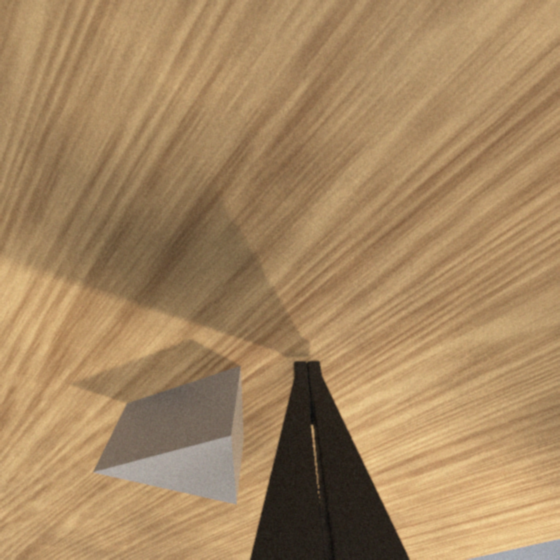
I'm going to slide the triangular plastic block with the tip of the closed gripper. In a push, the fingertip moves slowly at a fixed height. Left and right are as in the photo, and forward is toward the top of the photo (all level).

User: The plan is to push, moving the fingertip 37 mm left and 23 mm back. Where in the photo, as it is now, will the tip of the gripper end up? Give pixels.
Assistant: [221, 401]

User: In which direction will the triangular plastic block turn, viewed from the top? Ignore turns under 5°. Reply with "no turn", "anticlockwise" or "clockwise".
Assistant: anticlockwise
